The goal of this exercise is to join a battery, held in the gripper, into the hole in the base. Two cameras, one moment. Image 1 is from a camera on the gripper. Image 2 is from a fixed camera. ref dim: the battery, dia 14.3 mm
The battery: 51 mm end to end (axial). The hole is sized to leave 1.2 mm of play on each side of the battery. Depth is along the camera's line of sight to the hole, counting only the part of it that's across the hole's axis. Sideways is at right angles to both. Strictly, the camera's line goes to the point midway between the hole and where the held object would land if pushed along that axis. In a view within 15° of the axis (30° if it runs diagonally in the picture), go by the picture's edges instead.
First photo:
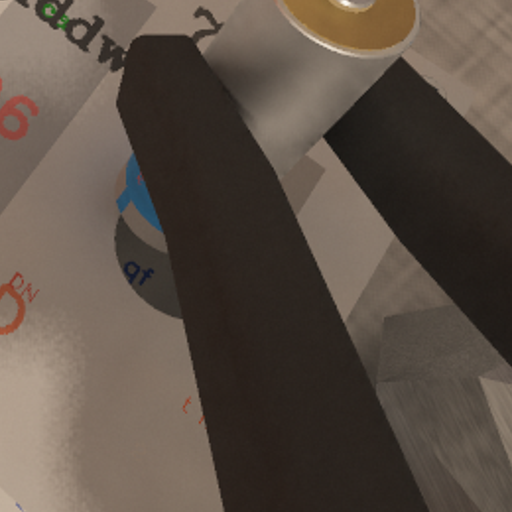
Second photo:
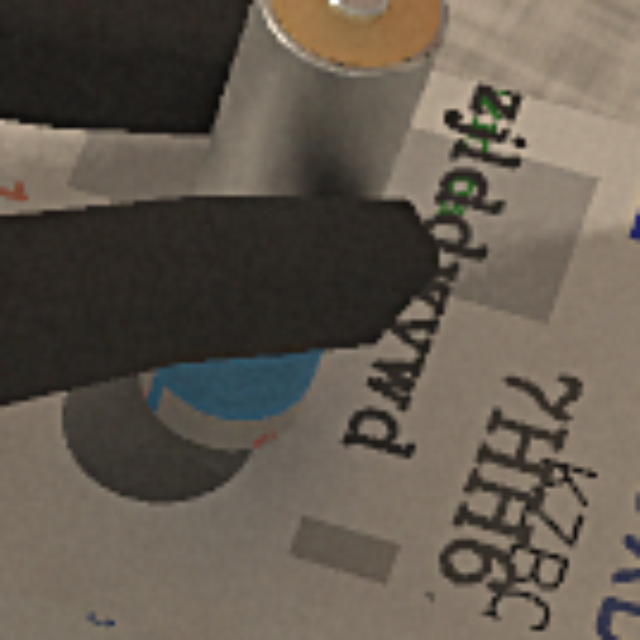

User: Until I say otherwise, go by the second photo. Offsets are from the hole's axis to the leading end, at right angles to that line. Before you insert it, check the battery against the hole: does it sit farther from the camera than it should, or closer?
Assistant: Farther
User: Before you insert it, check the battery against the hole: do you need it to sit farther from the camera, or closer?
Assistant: Closer
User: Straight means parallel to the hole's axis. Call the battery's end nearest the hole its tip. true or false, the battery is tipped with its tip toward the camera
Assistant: true
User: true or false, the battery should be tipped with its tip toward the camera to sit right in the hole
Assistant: false
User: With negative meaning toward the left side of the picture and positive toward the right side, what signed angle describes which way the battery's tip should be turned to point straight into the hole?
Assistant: +9°
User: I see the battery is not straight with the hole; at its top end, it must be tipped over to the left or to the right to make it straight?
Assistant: It must be tipped to the left.
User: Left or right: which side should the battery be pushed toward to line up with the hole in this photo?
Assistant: left
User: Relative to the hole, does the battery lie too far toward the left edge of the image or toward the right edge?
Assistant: It lies too far toward the right edge.
